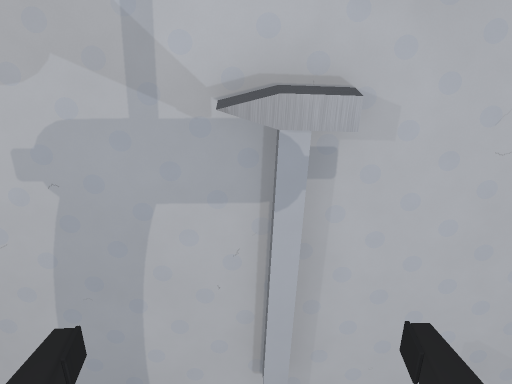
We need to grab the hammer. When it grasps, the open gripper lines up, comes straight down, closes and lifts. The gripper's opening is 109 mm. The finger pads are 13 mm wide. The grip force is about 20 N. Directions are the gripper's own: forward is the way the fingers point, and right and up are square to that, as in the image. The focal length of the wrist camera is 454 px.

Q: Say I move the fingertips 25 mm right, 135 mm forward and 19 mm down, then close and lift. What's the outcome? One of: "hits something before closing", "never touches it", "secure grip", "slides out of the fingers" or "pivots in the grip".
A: secure grip

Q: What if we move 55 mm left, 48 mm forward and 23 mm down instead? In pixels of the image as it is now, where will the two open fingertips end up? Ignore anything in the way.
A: [5, 304] and [244, 300]
